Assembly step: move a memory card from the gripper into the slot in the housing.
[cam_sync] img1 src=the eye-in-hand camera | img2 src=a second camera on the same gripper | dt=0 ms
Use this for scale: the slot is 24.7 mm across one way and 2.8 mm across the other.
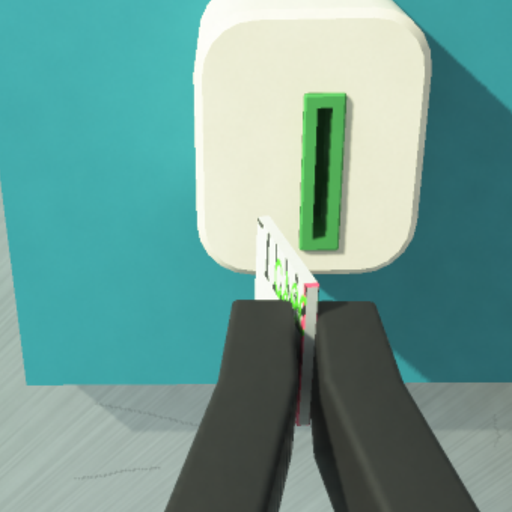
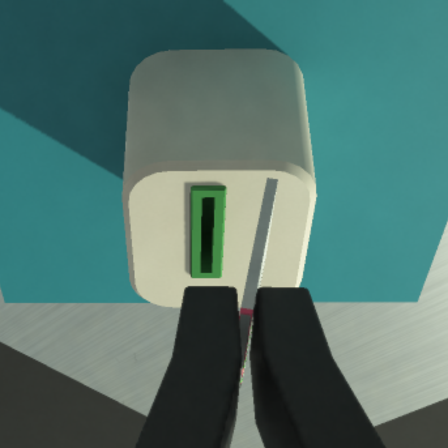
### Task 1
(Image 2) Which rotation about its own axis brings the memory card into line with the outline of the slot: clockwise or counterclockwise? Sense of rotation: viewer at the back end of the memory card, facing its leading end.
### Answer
Counterclockwise
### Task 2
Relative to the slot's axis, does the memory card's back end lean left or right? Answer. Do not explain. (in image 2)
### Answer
Left
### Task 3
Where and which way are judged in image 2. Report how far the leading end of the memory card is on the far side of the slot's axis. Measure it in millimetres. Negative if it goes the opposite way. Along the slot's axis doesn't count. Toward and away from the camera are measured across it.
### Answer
-15.0
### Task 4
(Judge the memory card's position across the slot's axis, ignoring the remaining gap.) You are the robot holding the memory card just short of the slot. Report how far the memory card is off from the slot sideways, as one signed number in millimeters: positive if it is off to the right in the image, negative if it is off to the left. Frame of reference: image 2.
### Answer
+12.4 mm
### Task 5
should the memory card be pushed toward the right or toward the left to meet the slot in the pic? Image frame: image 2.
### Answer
toward the left
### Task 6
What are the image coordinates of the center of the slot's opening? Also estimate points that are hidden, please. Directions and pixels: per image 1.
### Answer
(322, 176)
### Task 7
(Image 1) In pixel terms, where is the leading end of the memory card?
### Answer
(260, 279)
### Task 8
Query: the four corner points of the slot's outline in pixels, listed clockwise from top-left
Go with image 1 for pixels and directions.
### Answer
(317, 108), (333, 107), (326, 239), (312, 239)
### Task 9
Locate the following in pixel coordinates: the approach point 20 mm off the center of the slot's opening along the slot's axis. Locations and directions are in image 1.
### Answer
(333, 214)
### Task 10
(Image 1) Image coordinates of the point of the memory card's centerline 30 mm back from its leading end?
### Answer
(304, 352)
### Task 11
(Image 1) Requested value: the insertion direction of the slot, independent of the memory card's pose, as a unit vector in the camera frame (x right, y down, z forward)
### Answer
[0.03, -0.49, 0.87]
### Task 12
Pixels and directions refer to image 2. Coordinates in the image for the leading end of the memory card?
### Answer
(266, 221)
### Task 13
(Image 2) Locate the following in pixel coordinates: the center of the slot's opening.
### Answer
(207, 237)
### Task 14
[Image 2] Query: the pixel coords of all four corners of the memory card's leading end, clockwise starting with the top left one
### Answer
(267, 176), (278, 178), (265, 260), (255, 258)
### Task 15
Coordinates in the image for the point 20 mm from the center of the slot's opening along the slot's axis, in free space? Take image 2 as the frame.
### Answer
(208, 308)
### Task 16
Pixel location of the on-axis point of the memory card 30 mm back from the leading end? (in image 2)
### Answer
(242, 343)
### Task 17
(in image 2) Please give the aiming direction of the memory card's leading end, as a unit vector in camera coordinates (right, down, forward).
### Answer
[0.22, -0.82, 0.53]
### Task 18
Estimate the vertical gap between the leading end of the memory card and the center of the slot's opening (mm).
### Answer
10.1 mm
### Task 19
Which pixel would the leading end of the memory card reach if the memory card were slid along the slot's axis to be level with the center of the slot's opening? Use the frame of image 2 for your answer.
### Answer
(263, 184)
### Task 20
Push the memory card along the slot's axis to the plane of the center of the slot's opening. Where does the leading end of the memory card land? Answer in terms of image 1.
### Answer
(259, 258)
